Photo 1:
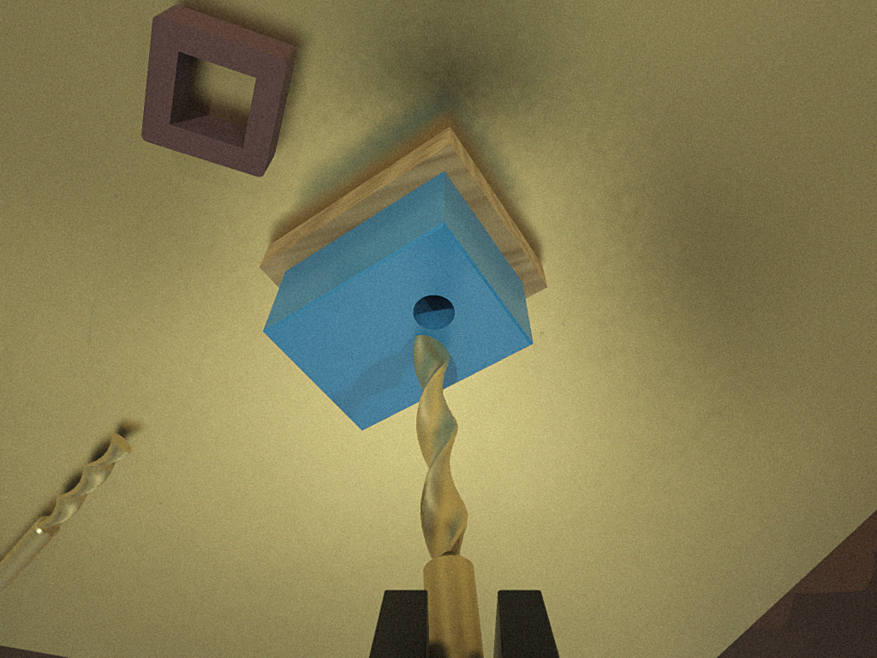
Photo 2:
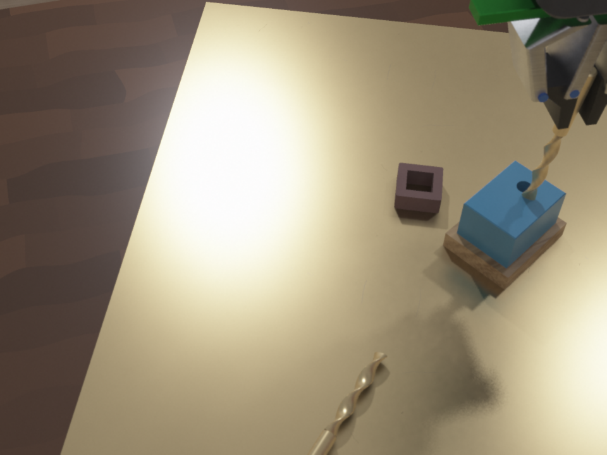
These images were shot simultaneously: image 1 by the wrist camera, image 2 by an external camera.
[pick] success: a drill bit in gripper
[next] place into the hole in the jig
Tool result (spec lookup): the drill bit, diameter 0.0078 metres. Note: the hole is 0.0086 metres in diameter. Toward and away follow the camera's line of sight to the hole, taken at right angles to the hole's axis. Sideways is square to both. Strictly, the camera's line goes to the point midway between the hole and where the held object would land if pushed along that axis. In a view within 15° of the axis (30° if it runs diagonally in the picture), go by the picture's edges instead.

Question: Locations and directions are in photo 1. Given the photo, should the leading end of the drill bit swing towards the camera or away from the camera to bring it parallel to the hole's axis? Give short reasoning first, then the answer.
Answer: Leading end at (430, 344)
50 mm back along its center line: (447, 553)
If it were straight, that would be at (424, 539)
The difference has a component of 14.1 px away from the camera
At about 4.13 px/mm, that's 14.1 / 4.13 = 3.4 mm
Its rear end leans asin(3.4 / 50) = 4° that way, so its leading end points towards the camera
Answer: away

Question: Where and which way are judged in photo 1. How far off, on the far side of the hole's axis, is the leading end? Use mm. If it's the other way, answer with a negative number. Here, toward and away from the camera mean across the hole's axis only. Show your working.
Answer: Photo 1: leading end at (430, 344), hole at (433, 312)
Photo 2: leading end at (528, 196), hole at (524, 186)
Let g be the gap along the axis, d the offset away from photo 1's camera, and s the offset to the right in photo 1
s ≈ -0.5 mm
In photo 1 it looks 6.7 mm out along the axis: 0.56 g + 0.83 d = 6.7
In photo 2 it looks -4.6 mm out along the axis: 0.69 g - 0.62 d + 0.36 s = -4.6
Solving: g = 0.5 mm, d = 7.7 mm
Answer: 7.7
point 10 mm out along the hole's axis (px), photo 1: (433, 341)
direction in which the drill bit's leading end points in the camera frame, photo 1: [-0.06, -0.64, 0.77]
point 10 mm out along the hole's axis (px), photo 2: (528, 174)
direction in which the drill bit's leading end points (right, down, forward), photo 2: [-0.10, 0.59, 0.80]
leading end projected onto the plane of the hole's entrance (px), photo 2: (528, 197)
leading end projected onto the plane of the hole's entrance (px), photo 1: (430, 342)

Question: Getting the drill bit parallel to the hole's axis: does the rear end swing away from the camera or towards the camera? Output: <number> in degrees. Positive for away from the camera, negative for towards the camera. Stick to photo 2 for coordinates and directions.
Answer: 1

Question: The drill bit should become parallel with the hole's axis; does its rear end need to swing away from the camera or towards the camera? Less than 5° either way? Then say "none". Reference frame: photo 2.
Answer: none

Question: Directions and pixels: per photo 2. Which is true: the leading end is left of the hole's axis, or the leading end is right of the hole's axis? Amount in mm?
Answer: right, 3.5 mm
